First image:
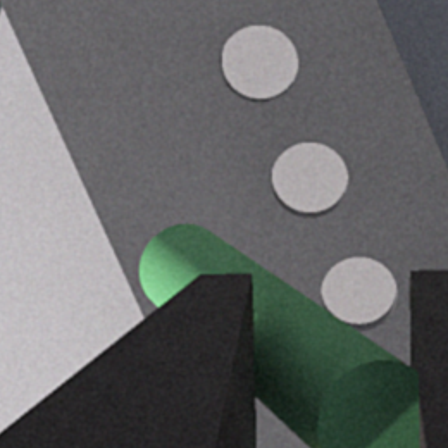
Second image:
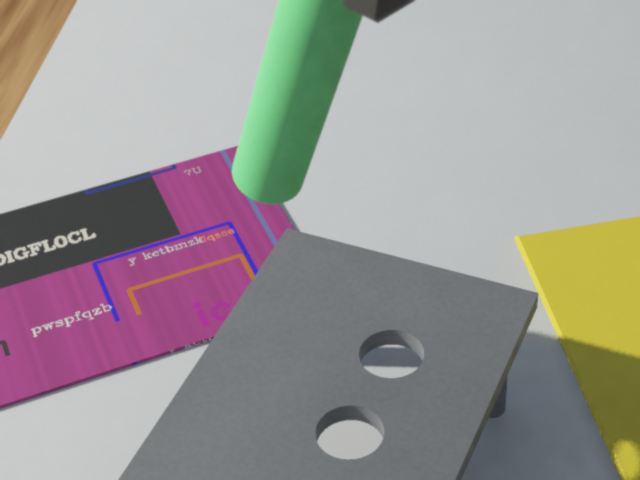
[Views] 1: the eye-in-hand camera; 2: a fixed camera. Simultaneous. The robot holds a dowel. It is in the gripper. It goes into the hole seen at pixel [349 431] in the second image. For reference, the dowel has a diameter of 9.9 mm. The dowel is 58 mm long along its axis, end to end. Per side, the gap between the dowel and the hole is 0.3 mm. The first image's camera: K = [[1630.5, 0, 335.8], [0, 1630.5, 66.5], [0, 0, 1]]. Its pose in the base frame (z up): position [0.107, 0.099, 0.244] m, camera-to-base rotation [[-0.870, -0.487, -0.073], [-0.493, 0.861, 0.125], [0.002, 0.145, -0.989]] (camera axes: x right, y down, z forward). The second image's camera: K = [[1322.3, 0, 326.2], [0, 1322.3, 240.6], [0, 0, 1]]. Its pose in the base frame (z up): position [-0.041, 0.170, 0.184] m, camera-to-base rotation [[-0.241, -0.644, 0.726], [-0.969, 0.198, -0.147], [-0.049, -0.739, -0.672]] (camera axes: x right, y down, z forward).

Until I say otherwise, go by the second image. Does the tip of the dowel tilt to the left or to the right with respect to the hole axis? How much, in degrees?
15 deg left

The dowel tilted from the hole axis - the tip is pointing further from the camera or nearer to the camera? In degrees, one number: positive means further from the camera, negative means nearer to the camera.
+14

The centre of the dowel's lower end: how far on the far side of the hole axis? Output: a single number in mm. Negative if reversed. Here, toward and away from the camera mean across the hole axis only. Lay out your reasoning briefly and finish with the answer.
The second image: tip at [268, 174], hole at [349, 431]
The first image: tip at [183, 267], hole at [309, 180]
Let g be the gap along the axis, d the offset away from the second image's camera, and s the offset to the right in the second image
s ≈ -8.7 mm
In the second image it looks 35.3 mm out along the axis: 0.64 g + 0.77 d + 0.03 s = 35.3
In the first image it looks 10.5 mm out along the axis: 0.21 g - 0.57 d - 0.79 s = 10.5
Solving: g = 43.8 mm, d = 9.8 mm
So: +9.8

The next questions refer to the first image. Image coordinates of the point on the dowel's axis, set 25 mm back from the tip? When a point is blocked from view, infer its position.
[251, 321]

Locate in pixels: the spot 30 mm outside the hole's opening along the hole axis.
[306, 234]

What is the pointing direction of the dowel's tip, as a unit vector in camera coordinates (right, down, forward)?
[-0.35, -0.09, 0.93]

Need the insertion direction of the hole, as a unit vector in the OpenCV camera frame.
[0.00, -0.14, 0.99]

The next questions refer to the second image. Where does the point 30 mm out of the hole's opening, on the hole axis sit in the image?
[341, 292]

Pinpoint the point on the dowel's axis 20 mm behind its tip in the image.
[298, 79]

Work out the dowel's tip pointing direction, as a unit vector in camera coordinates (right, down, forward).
[-0.22, 0.55, 0.80]

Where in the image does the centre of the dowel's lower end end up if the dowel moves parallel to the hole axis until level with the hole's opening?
[289, 387]

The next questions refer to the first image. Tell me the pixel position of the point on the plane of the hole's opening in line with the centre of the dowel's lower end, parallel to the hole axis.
[212, 182]

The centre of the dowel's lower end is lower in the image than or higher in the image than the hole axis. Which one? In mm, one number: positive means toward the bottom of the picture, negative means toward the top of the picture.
+0.3
